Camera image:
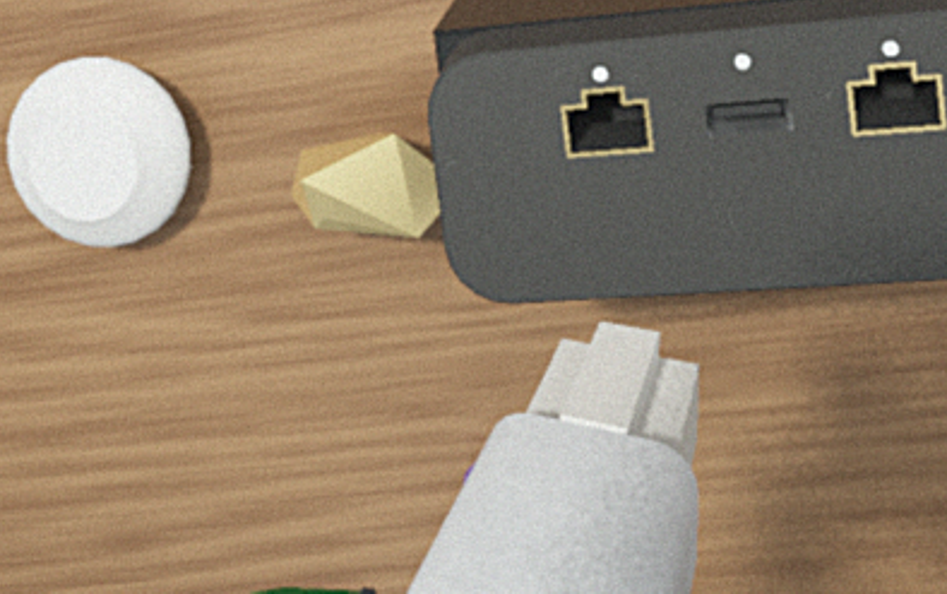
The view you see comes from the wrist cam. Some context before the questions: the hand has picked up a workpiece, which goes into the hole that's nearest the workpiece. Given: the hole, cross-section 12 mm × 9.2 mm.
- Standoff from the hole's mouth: 74.3 mm
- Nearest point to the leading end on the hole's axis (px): (615, 390)
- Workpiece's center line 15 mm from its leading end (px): (591, 495)
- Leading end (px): (629, 386)
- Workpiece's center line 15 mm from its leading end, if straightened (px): (635, 497)

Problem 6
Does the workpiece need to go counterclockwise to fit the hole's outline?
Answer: Yes
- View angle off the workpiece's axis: 31.7°

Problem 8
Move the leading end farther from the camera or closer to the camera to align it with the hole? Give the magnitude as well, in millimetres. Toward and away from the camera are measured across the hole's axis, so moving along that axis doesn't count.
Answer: 0.3 mm farther

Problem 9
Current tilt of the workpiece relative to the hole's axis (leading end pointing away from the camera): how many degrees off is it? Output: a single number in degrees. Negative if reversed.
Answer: -0.8

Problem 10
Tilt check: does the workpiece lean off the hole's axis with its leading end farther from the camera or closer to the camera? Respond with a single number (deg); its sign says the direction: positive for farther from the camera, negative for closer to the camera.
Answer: -0.8
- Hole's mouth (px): (607, 128)

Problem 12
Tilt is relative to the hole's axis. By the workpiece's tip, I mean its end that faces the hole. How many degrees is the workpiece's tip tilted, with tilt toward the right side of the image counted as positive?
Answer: 12.1°
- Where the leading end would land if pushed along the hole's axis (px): (614, 126)
